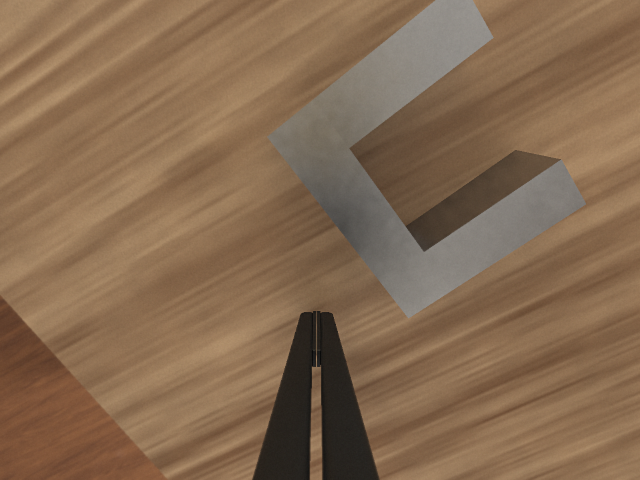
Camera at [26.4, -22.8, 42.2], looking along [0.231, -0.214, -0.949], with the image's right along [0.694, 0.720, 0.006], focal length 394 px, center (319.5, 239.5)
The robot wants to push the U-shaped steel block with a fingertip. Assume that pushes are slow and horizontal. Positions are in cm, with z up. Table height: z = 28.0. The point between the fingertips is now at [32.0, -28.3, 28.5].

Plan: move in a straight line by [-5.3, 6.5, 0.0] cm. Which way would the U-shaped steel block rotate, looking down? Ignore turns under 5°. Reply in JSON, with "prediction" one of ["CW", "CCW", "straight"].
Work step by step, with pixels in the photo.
The push goes from [316, 318] to [345, 92].
In the photo, it goes mostly up.
The center of mass is at [405, 175]. Projected to the push's height, it's at [399, 171].
The push's line passes left of the center of mass.
Pushing up, left of the center of mass, turns it clockwise.
Answer: {"prediction": "CW"}

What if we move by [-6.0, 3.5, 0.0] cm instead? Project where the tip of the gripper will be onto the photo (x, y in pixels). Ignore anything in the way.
[266, 142]

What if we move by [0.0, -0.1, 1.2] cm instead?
[314, 336]

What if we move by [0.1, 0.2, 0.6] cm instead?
[322, 324]
